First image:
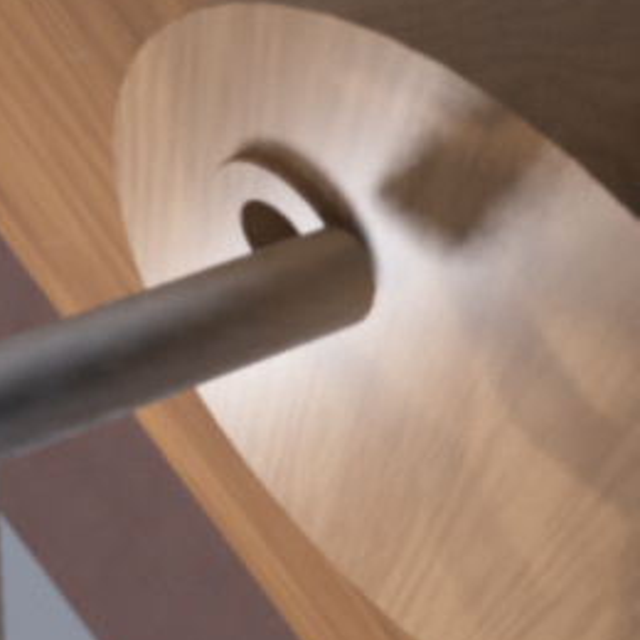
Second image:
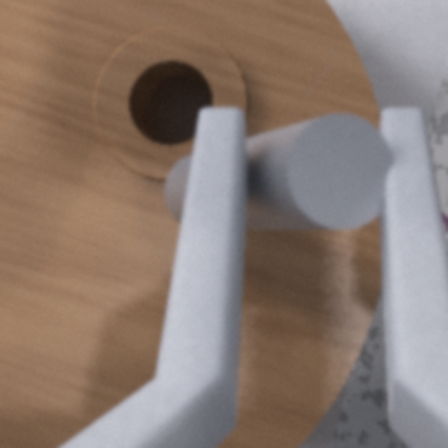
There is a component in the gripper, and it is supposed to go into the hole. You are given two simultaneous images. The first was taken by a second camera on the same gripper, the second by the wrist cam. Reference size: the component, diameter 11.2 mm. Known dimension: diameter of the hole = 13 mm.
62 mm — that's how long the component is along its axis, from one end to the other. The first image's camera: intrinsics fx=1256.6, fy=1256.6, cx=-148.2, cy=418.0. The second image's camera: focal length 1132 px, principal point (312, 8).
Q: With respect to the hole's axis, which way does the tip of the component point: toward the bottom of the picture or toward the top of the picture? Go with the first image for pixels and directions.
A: down
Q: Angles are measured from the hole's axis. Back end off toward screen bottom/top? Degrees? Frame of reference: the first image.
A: Toward screen top, 12°
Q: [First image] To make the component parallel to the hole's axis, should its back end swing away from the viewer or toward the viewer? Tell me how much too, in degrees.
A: away, 13 deg
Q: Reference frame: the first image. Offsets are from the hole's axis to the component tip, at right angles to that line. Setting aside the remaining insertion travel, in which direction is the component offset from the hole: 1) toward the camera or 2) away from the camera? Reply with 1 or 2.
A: 1
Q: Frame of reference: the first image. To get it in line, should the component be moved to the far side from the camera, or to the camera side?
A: To the far side from the camera, 12.8 mm.
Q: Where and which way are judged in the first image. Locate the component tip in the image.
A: (336, 277)
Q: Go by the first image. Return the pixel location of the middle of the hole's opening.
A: (277, 246)
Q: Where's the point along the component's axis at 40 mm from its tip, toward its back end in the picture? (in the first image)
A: (19, 393)
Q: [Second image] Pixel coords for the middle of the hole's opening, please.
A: (170, 102)
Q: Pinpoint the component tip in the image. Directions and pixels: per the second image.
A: (201, 191)
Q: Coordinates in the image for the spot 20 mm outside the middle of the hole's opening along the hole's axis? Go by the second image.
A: (152, 88)
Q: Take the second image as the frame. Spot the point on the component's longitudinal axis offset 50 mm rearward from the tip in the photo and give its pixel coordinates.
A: (305, 176)
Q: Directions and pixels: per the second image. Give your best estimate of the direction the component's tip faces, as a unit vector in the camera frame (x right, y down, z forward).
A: [-0.31, 0.18, 0.93]
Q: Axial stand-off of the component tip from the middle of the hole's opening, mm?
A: 3.1 mm
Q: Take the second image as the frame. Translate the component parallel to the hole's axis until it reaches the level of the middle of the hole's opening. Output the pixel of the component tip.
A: (203, 191)
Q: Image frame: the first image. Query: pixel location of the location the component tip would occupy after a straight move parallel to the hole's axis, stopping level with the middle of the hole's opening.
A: (358, 261)
